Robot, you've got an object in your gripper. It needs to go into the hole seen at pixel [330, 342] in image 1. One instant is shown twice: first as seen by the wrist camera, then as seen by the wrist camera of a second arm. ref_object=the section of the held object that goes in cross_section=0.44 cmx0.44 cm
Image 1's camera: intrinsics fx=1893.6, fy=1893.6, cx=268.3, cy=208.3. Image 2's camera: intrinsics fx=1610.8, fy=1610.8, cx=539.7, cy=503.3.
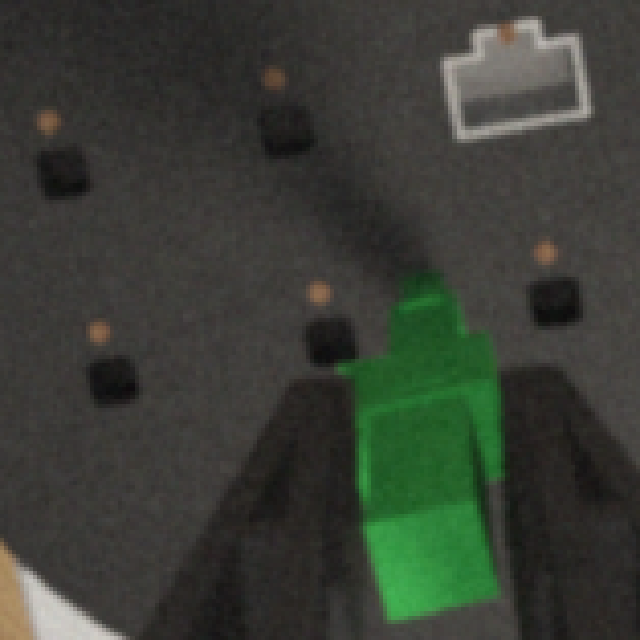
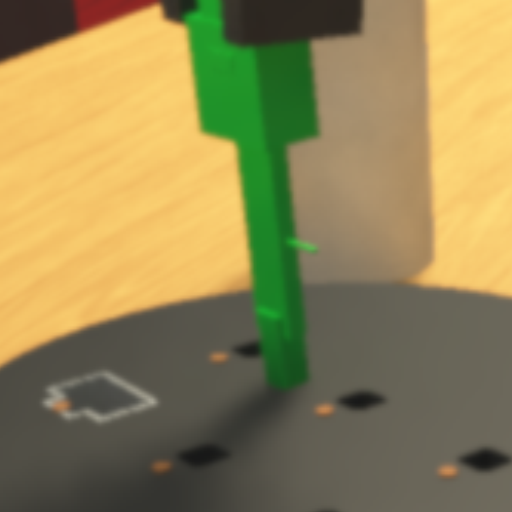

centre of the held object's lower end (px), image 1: (425, 293)
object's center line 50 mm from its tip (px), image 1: (429, 469)
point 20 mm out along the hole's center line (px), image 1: (323, 412)
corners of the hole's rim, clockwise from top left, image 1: (301, 323), (349, 315), (359, 361), (311, 369)
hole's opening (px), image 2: (361, 400)
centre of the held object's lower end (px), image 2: (287, 381)
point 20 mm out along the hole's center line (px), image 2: (351, 242)
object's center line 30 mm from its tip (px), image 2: (260, 145)
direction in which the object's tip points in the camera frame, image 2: [0.03, 0.88, 0.48]
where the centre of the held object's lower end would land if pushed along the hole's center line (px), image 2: (288, 383)
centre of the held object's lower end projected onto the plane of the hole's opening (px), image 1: (425, 292)
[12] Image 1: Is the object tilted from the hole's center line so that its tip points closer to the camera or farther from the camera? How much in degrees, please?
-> farther, 2 degrees
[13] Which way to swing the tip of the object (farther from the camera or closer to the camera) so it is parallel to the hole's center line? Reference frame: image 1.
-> closer
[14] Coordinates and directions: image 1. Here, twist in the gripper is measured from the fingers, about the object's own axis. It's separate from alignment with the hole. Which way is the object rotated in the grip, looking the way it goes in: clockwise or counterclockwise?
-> counterclockwise
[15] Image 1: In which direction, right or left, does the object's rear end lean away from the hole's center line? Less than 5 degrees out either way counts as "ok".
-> ok
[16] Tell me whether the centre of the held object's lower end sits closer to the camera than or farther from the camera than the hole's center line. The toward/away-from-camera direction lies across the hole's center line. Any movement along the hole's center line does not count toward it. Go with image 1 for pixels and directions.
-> closer
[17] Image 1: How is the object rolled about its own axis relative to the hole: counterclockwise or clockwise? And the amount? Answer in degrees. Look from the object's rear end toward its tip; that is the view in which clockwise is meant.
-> counterclockwise, 4 degrees
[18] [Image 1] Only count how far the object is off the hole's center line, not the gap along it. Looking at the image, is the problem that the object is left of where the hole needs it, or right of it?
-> It's right of it.
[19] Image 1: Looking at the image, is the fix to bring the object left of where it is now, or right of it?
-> The fix is to bring it left.
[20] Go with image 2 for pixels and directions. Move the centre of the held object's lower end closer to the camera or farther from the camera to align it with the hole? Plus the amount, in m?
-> closer, 0.007 m
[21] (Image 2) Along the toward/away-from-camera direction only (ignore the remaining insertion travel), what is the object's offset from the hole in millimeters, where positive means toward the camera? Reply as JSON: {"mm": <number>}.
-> {"mm": -7}
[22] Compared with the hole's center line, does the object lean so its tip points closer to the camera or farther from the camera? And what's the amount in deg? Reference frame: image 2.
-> farther, 1 degree
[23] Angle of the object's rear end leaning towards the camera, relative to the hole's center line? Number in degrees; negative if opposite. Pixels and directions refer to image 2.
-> 1
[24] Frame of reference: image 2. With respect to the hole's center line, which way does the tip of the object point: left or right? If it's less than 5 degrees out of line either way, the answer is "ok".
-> ok
